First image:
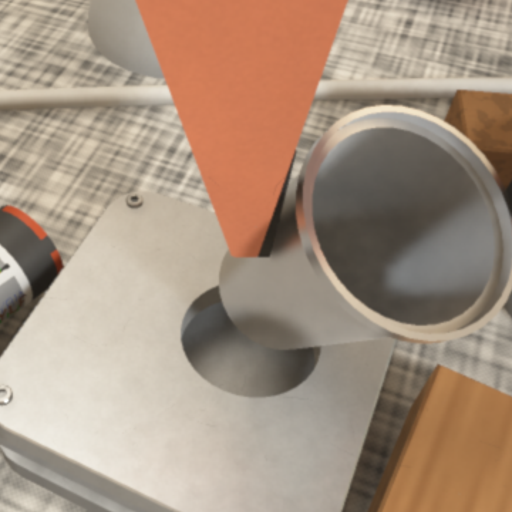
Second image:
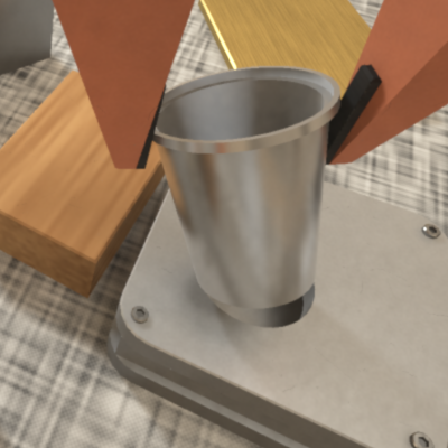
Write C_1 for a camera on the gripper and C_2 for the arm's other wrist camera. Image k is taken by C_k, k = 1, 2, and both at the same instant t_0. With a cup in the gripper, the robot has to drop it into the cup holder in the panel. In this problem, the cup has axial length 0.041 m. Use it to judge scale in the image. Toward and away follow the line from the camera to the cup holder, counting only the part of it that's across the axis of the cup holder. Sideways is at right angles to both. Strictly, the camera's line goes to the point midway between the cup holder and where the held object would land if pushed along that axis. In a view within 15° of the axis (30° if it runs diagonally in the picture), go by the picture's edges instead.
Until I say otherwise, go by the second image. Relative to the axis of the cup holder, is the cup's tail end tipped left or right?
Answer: left
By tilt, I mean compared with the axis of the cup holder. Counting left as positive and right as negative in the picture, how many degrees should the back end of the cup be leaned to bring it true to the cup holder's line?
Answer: -28°
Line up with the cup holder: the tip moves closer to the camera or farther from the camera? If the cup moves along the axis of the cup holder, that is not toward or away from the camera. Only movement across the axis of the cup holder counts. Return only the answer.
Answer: farther
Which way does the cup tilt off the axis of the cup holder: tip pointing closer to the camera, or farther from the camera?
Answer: closer
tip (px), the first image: (277, 287)
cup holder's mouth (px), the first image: (250, 335)
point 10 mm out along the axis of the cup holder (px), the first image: (256, 306)
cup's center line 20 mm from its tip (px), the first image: (333, 259)
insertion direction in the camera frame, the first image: [0.04, 0.62, 0.78]
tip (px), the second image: (253, 270)
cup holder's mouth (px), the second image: (254, 273)
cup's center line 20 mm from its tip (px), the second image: (244, 194)
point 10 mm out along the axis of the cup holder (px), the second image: (269, 251)
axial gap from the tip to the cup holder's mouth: 9.5 mm
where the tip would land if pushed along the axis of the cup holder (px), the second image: (239, 291)
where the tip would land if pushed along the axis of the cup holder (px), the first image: (270, 315)
